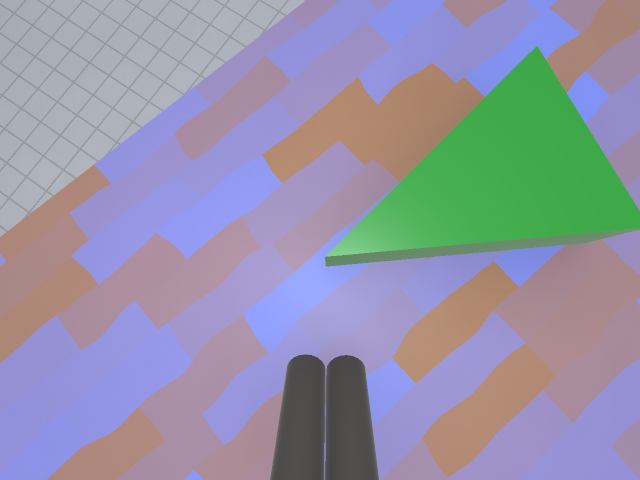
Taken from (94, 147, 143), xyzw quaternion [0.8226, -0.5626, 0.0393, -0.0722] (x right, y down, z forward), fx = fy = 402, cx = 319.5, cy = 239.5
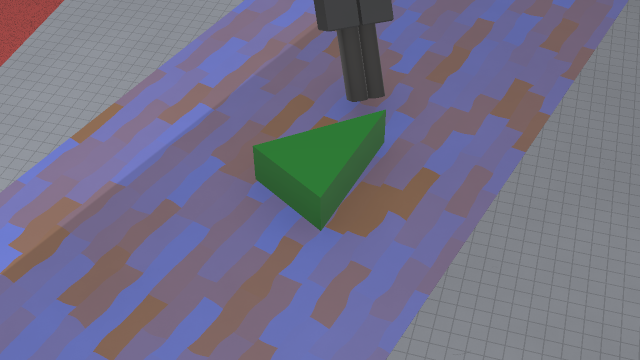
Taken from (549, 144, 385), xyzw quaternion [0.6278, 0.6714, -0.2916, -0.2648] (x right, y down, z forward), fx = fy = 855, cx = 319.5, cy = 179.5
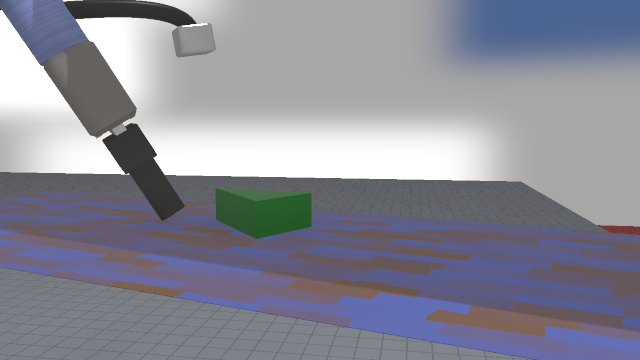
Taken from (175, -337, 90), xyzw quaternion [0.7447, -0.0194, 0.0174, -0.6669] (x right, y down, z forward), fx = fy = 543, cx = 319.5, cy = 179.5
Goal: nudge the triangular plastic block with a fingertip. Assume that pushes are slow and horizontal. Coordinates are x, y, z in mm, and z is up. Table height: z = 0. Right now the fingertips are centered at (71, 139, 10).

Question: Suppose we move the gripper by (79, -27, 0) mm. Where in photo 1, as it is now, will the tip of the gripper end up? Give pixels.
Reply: (482, 188)

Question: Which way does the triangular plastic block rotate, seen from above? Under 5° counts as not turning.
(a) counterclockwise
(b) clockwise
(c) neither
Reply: b
